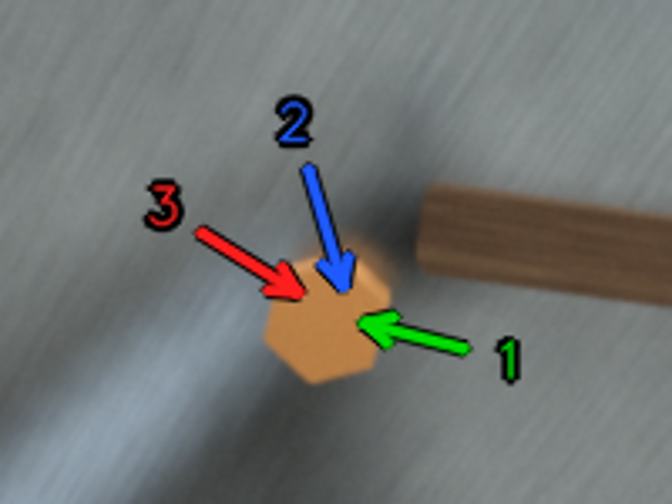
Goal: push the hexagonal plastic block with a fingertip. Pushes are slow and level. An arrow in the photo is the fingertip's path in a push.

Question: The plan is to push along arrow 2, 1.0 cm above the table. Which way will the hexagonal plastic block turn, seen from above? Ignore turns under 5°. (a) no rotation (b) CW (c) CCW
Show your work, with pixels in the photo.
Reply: The push goes from (308, 169) to (343, 286).
In the photo, it goes mostly down.
The center of mass is at (329, 314).
The push's line passes right of the center of mass.
Pushing down, right of the center of mass, turns it clockwise.
Answer: b
